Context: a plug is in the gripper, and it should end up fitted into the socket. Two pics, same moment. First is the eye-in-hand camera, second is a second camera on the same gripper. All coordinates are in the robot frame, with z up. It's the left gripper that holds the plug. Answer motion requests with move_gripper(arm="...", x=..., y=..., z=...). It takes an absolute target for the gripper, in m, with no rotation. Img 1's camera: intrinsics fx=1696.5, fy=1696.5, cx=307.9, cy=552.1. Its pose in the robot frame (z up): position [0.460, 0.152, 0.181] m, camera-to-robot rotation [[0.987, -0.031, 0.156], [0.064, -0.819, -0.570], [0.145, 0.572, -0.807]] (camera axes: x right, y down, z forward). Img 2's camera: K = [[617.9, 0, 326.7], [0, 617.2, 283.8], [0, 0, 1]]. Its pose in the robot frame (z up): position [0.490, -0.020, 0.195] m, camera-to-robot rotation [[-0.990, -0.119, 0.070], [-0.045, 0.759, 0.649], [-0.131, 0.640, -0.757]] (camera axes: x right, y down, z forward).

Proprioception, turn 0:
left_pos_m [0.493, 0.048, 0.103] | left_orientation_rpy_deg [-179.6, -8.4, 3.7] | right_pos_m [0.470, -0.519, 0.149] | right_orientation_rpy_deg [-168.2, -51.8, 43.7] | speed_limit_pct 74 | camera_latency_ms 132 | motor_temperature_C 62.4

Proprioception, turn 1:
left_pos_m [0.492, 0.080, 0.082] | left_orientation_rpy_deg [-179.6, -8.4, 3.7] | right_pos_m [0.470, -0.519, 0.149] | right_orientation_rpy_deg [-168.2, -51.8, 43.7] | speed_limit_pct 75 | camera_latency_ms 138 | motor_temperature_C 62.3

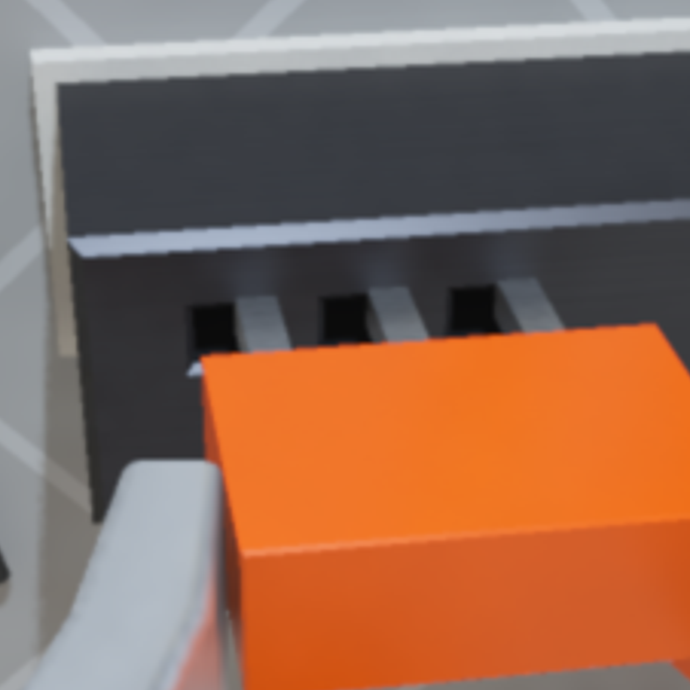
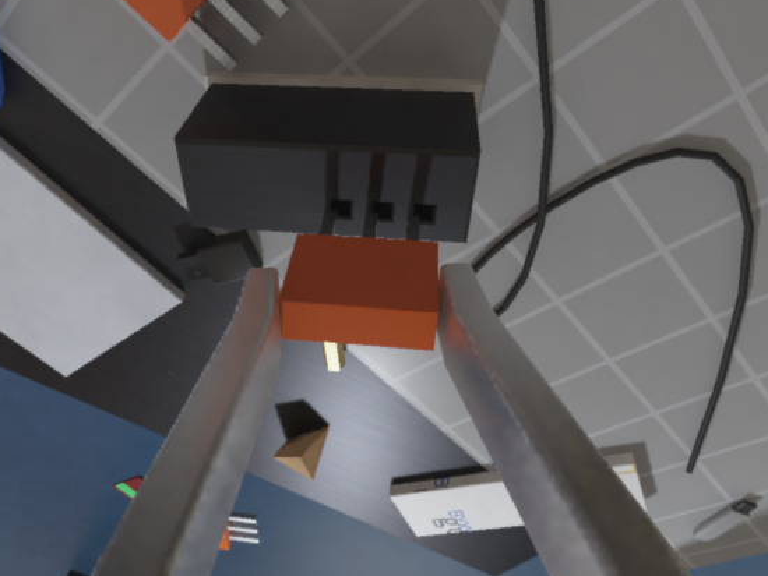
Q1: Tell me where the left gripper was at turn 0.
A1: [0.493, 0.048, 0.103]

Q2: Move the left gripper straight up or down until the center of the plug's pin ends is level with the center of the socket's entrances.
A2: move_gripper(arm="left", x=0.492, y=0.080, z=0.082)

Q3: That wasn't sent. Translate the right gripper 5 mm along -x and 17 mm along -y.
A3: move_gripper(arm="right", x=0.465, y=-0.536, z=0.149)
